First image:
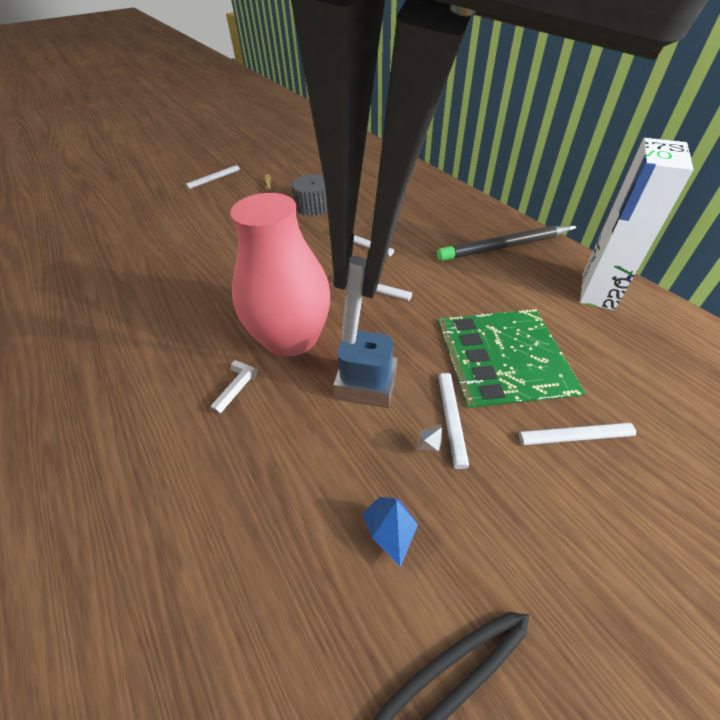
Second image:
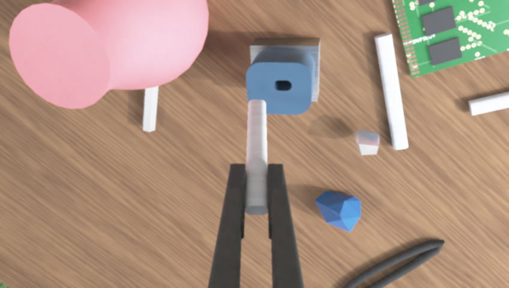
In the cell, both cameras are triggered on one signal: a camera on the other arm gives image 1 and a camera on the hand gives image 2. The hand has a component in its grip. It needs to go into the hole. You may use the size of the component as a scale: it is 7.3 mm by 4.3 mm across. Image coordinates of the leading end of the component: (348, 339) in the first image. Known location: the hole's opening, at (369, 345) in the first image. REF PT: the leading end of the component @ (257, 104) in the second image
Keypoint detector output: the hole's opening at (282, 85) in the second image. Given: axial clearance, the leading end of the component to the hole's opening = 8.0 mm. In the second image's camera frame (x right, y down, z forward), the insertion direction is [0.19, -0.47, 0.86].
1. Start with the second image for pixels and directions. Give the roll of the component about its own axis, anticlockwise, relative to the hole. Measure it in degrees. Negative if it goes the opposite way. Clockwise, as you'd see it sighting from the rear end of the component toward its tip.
-4

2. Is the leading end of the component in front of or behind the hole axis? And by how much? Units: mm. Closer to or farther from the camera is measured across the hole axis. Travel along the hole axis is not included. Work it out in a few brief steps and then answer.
The second image: tip at (257, 104), hole at (282, 85)
The first image: tip at (348, 339), hole at (369, 345)
Let g be the gap along the axis, d the offset away from the second image's camera, and s the offset to the right in the second image
s ≈ -7.1 mm
In the second image it looks 10.8 mm out along the axis: 0.38 g + 0.93 d + 0.05 s = 10.8
In the first image it looks 3.4 mm out along the axis: 0.69 g - 0.59 d - 0.42 s = 3.4
Solving: g = 8.0 mm, d = 8.7 mm
=> Behind, 8.7 mm

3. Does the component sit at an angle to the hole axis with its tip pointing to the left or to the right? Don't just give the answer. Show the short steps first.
Tip at (257, 104)
50 mm back along its center line: (256, 190)
If it were straight, that would be at (228, 166)
The difference has a component of 35.0 px to the right
At about 3.1 px/mm, that's 35.0 / 3.1 = 11.3 mm
Its rear end leans asin(11.3 / 50) = 13° that way, so its tip points to the left
=> Left

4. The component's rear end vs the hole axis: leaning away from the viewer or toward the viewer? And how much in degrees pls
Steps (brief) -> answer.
Tip at (257, 104)
50 mm back along its center line: (256, 190)
If it were straight, that would be at (228, 166)
The difference has a component of 14.2 px away from the viewer
At about 2.53 px/mm, that's 14.2 / 2.53 = 5.6 mm
Its rear end leans asin(5.6 / 50) = 6° that way, so its tip points toward the viewer
=> Away, 6 degrees

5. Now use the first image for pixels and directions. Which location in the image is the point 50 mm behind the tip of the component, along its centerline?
(356, 275)

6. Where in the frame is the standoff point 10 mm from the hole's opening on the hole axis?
(369, 332)

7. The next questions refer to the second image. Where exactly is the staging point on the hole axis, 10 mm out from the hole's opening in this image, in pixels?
(279, 94)

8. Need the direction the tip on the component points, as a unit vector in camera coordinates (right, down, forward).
[0.01, -0.63, 0.77]

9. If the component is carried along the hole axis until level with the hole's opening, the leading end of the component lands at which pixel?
(260, 96)

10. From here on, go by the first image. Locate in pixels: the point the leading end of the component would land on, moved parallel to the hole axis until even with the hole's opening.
(349, 350)

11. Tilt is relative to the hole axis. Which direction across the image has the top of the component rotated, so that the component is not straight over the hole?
Right

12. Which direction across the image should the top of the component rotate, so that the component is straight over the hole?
Left

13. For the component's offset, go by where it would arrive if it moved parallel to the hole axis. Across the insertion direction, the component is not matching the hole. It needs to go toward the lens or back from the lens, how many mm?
Back from the lens, 2.6 mm.

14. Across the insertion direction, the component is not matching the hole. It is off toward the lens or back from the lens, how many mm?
Toward the lens, 2.6 mm.
